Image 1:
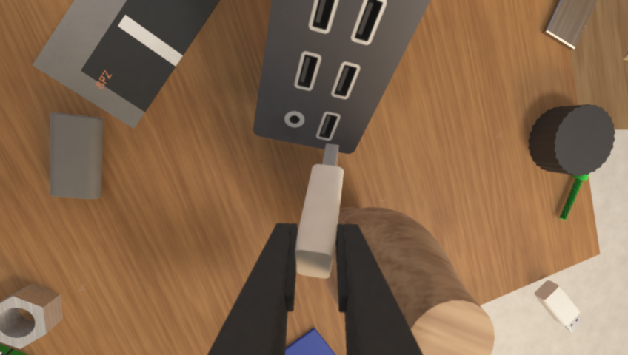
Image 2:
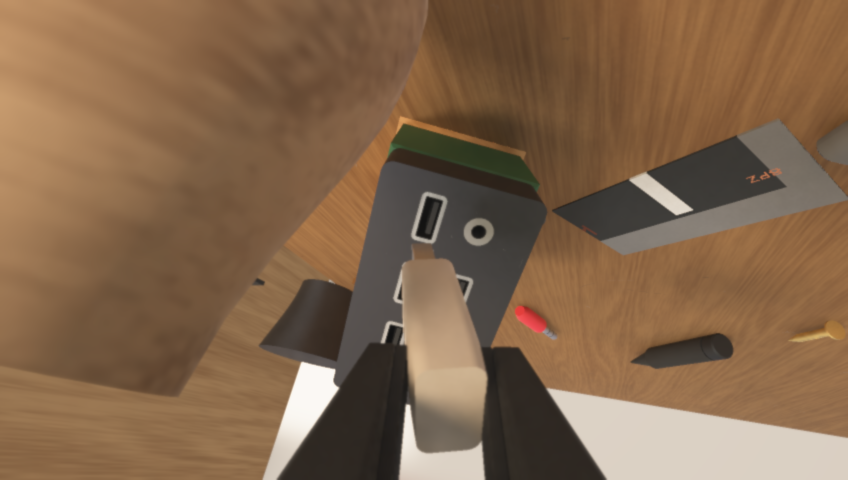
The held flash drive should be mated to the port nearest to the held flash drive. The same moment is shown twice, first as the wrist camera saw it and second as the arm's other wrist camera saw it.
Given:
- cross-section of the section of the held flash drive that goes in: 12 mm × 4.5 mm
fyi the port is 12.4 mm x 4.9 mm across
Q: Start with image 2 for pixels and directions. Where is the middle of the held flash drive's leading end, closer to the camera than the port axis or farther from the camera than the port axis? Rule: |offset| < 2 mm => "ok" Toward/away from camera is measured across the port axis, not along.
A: Farther
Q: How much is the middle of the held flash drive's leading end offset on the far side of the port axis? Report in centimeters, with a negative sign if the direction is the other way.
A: 0.36
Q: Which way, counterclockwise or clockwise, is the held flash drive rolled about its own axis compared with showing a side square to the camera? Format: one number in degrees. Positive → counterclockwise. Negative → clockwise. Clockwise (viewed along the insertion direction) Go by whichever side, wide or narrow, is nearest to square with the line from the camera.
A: -9.7
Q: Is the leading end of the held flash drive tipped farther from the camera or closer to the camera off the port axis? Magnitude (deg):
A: 1.3° farther
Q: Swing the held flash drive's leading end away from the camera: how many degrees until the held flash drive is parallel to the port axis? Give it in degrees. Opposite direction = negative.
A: -1.3
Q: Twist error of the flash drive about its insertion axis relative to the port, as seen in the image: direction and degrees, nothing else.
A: counterclockwise 15.0°
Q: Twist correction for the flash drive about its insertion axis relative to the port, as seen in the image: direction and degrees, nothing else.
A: clockwise 15.0°
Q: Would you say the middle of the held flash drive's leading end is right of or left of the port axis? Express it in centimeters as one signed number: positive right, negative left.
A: -0.03
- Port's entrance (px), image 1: [327, 126]
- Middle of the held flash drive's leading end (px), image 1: [331, 156]
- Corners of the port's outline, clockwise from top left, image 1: [326, 113], [338, 116], [329, 138], [318, 136]
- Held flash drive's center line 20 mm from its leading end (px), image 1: [324, 199]
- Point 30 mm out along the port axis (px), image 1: [330, 180]
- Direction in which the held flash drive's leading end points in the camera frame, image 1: [0.16, -0.74, 0.65]
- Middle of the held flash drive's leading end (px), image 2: [421, 266]
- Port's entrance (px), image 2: [428, 218]
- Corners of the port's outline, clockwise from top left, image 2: [426, 195], [443, 200], [431, 240], [414, 236]
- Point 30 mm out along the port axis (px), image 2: [422, 271]
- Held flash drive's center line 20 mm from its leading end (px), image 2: [431, 316]
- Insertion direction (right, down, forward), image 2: [0.06, -0.41, 0.91]
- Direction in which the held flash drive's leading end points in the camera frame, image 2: [-0.09, -0.41, 0.91]
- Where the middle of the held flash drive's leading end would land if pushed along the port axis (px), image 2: [426, 230]
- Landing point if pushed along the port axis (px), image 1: [330, 119]
